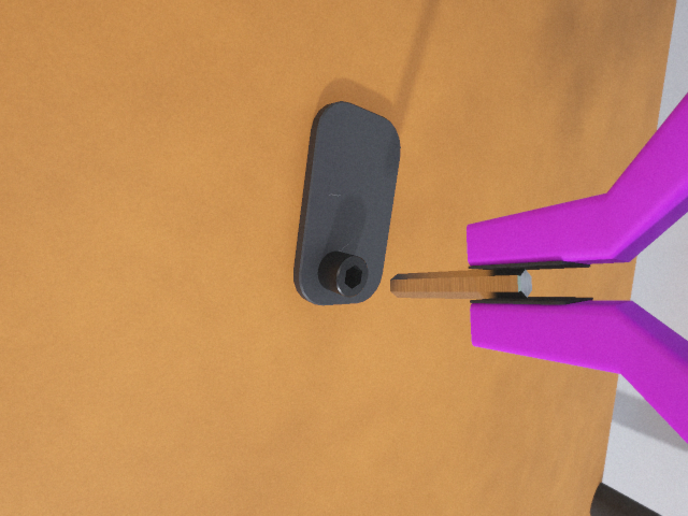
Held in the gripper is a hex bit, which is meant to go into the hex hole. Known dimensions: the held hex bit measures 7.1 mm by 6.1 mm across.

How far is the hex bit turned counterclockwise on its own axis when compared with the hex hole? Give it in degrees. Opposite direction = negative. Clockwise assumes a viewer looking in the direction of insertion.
0.0

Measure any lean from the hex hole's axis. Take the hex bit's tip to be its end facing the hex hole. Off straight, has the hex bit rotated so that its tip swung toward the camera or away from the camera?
Away from the camera

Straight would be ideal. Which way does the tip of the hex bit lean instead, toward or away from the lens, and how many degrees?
Away from the lens, 4.2°

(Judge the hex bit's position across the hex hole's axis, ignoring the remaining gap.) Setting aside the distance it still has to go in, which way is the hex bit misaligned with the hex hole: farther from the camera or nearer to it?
Farther

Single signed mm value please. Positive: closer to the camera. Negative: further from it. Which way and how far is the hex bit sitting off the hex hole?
-9

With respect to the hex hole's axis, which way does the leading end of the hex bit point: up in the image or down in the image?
Down

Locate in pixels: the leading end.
x=396, y=285

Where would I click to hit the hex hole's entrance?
x=353, y=276

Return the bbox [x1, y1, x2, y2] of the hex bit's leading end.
[390, 276, 402, 295]

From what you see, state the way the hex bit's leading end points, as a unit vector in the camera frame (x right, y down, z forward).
[-0.63, 0.07, 0.77]

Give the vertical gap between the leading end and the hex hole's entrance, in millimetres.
9 mm

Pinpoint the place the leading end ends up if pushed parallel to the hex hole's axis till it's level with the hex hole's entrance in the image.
x=375, y=279

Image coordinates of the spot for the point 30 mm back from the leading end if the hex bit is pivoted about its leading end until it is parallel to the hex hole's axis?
x=492, y=315
